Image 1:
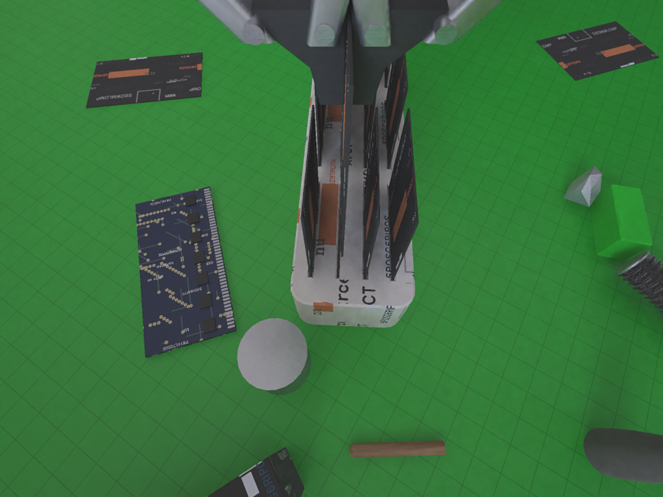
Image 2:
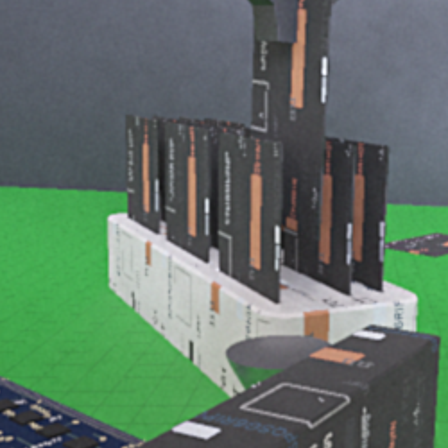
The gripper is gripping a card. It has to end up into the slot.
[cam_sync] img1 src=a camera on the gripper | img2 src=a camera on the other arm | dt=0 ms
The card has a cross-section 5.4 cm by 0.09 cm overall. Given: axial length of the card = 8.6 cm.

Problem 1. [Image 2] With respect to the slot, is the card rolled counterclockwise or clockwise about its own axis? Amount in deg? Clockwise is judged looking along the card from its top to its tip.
counterclockwise, 2°
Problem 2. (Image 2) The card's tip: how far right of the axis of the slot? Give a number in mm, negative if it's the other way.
-0.2
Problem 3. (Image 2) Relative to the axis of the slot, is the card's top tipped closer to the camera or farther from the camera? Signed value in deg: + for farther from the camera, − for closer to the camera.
-3
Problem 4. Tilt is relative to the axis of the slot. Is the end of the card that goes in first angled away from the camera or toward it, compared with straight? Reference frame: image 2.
away
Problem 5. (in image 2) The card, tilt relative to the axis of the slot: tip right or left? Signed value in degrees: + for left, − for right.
1
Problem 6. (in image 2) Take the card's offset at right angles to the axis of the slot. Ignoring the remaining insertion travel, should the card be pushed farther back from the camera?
No.
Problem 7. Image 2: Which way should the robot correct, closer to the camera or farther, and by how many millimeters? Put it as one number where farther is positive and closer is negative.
-1.1 mm
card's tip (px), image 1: x=341, y=201
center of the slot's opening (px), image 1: x=340, y=227
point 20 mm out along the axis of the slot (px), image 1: x=340, y=204
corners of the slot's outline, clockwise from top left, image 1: x=340, y=184, x=343, y=184, x=339, y=275, x=336, y=275
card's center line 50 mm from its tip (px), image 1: x=344, y=119
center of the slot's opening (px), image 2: x=281, y=281
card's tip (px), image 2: x=282, y=224
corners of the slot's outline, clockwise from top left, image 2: x=251, y=267, x=255, y=267, x=316, y=298, x=312, y=299
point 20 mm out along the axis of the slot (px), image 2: x=282, y=227
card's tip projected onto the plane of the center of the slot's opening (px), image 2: x=281, y=281
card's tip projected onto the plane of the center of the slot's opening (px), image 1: x=340, y=225
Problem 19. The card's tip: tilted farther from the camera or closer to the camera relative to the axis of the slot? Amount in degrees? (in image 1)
farther, 3°
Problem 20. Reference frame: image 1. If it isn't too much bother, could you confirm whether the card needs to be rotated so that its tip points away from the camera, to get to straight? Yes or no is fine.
No
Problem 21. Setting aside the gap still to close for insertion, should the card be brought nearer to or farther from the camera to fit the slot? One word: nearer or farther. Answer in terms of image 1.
nearer
